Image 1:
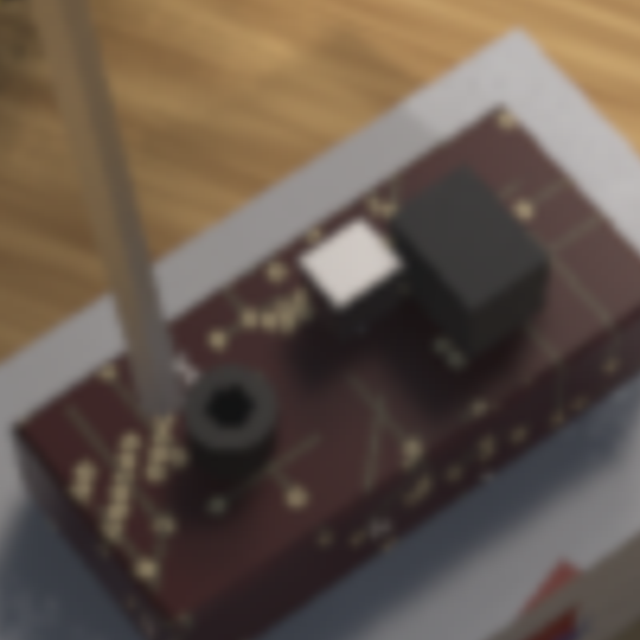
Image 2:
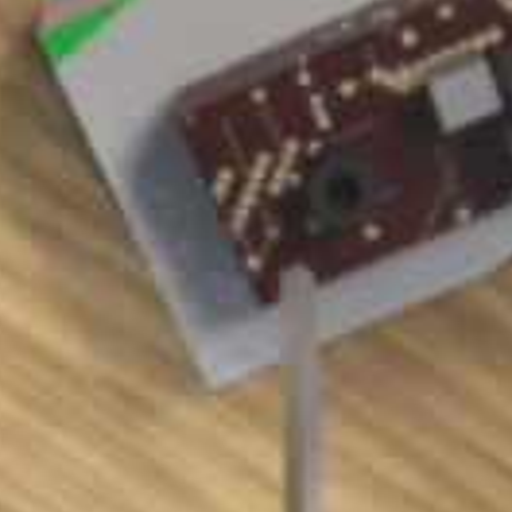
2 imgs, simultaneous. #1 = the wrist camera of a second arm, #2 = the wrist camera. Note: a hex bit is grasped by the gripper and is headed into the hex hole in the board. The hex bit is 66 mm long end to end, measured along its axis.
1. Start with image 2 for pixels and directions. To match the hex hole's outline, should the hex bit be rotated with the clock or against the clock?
against

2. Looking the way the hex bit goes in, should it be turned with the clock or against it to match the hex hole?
Against it

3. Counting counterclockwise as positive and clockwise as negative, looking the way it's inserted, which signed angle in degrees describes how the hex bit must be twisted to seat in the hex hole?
22°

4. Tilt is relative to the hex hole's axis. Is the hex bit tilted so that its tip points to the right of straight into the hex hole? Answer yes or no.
yes

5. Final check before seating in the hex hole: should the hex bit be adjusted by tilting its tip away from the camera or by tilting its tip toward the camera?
It should be adjusted by tilting its tip 3° away from the camera.

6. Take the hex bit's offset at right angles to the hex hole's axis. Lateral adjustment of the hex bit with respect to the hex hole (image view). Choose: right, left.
Right

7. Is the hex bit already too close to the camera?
No
